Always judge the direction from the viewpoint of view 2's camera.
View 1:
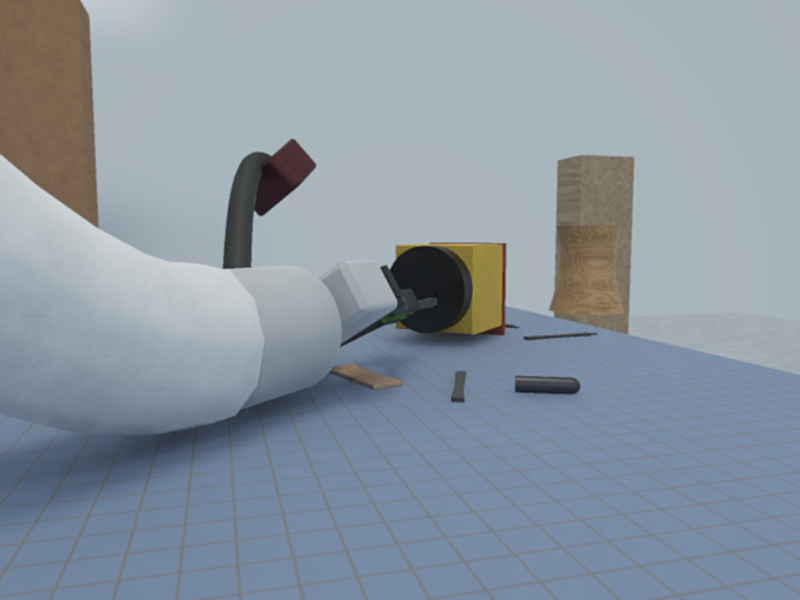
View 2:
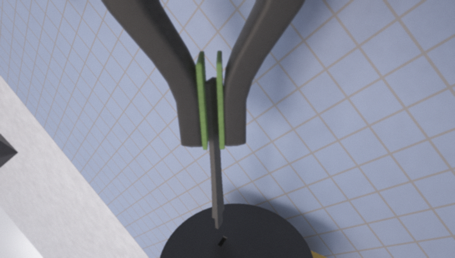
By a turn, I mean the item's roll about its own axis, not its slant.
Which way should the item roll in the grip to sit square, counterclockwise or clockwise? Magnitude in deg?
counterclockwise, 26.8°
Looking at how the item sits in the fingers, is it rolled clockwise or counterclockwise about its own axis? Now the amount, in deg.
clockwise, 26.8°
